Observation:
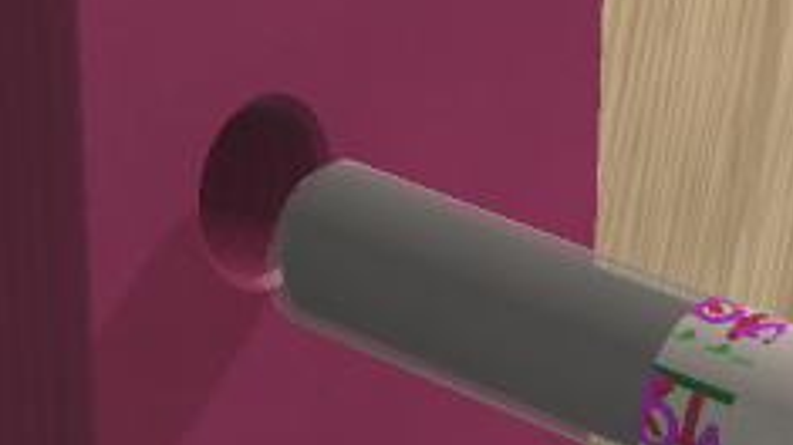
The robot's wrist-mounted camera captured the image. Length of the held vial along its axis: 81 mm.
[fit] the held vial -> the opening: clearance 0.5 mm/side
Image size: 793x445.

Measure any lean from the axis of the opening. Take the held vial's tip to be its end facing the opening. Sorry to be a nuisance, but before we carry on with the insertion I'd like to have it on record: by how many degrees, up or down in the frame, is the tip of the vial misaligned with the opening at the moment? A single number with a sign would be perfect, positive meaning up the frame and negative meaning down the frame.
+8°
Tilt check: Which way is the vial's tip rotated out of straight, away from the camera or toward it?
The tip is rotated 3° toward the camera.
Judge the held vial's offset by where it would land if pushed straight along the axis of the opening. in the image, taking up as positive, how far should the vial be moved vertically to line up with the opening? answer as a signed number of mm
+3.3 mm
